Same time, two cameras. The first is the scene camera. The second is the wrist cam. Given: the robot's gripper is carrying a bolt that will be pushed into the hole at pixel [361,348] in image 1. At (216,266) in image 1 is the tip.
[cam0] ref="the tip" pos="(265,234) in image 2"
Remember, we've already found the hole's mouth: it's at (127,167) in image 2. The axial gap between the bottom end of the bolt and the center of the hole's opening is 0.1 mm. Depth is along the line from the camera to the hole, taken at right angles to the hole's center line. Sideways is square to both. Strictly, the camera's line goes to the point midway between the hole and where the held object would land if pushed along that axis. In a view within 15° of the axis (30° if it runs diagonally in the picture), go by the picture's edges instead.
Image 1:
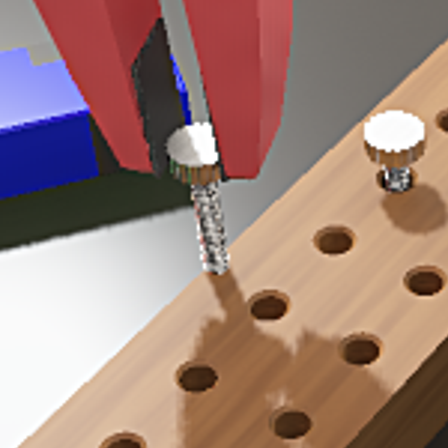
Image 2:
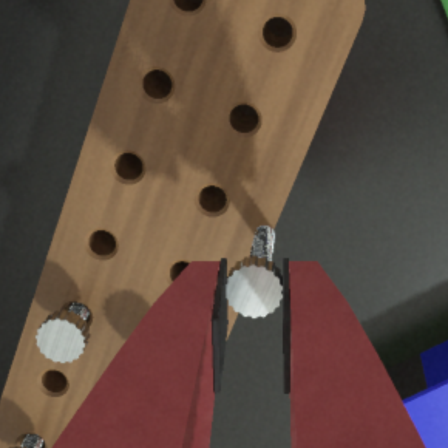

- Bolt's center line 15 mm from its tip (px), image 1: (205,193)
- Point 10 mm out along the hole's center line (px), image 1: (357,301)
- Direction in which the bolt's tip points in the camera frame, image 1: [0.00, 0.69, 0.72]
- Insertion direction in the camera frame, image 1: [0.00, 0.69, 0.72]
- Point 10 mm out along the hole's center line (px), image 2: (114,184)
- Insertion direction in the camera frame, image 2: [0.06, -0.30, 0.95]
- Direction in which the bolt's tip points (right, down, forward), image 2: [0.06, -0.30, 0.95]
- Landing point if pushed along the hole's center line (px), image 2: (265,233)
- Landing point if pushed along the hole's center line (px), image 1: (216,267)
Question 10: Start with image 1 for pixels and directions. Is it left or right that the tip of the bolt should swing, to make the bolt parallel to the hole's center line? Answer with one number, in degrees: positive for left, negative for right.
0
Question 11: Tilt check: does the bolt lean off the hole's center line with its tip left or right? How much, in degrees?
0°
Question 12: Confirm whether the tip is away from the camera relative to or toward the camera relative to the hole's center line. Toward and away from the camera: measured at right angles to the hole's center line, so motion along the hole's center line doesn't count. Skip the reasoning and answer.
Away
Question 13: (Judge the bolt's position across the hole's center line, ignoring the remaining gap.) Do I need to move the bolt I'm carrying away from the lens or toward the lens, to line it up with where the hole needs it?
I need to move it toward the lens.
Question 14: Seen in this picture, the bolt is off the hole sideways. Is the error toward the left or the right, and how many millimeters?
Toward the left, 20.2 mm
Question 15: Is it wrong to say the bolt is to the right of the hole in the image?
Yes
